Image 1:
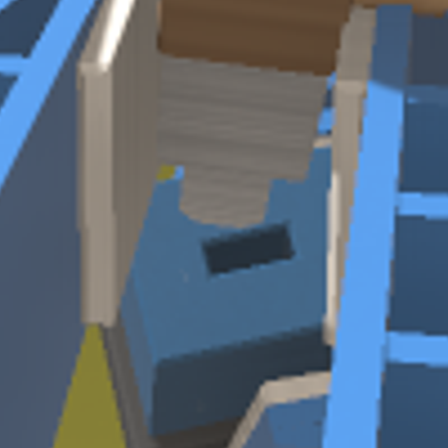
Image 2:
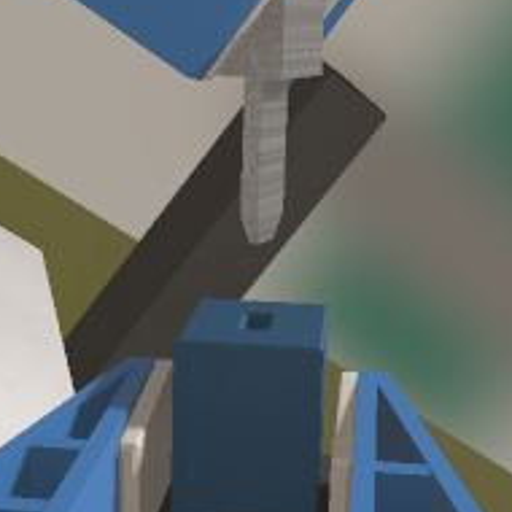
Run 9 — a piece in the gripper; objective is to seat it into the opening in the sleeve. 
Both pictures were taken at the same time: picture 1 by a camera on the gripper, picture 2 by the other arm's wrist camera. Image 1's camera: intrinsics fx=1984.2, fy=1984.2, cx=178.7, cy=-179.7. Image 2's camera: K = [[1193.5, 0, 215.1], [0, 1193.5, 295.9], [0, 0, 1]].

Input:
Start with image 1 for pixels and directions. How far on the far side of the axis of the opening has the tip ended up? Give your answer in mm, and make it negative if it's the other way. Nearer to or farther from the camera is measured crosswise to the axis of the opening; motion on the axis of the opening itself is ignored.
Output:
-1.1

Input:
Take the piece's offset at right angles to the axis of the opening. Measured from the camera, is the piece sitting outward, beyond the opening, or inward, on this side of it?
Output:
Inward

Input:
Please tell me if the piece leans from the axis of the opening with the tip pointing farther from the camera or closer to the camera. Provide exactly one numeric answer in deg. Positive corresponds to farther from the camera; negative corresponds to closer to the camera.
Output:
0

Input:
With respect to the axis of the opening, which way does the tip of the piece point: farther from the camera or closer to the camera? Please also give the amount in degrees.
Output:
0°

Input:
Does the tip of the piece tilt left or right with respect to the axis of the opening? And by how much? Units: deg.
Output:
1° left

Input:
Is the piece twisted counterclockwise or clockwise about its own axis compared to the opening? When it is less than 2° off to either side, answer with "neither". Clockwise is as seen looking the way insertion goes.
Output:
clockwise

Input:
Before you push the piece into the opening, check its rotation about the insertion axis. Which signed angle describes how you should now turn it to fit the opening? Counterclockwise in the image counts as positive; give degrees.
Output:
+20°

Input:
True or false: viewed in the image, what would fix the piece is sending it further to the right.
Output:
True

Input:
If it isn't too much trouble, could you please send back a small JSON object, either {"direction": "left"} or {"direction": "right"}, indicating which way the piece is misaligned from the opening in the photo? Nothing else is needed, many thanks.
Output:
{"direction": "left"}

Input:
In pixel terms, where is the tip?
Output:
[220, 218]

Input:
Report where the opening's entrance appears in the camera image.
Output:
[250, 250]

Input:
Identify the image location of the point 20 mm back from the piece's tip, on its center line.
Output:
[238, 100]

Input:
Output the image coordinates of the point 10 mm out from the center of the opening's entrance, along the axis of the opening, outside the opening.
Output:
[259, 199]

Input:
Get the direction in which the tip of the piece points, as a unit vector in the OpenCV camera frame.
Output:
[-0.04, 0.55, 0.83]

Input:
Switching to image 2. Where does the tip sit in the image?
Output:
[261, 240]

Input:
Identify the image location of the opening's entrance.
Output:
[256, 321]

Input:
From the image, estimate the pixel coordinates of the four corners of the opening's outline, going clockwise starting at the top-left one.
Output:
[247, 312], [271, 314], [266, 329], [241, 328]

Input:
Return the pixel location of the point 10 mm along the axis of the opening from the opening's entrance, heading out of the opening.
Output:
[259, 226]

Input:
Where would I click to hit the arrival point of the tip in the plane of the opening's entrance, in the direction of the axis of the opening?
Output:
[258, 314]

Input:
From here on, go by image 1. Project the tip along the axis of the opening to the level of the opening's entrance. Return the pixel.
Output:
[215, 258]
